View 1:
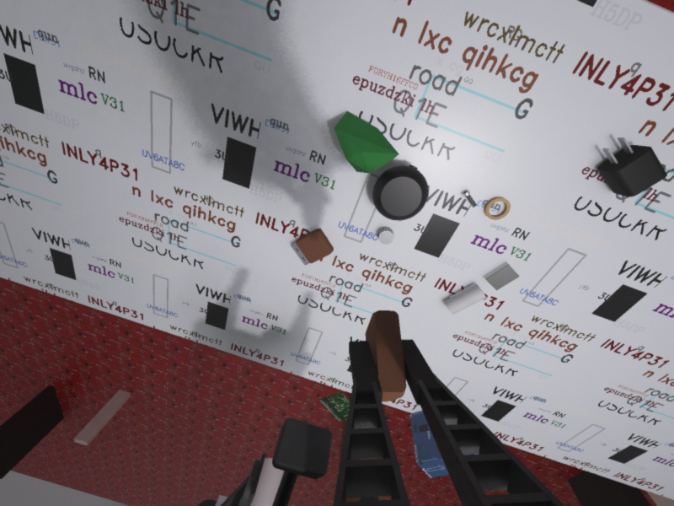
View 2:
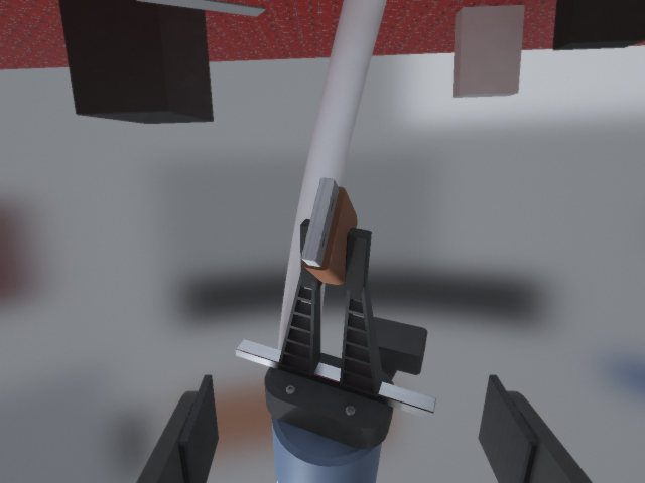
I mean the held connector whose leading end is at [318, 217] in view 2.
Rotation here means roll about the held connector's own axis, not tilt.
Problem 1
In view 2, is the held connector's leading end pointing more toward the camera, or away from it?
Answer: Toward
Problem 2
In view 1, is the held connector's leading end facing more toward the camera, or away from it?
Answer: Away
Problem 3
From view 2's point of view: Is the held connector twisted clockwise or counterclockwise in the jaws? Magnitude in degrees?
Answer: Counterclockwise, 3°
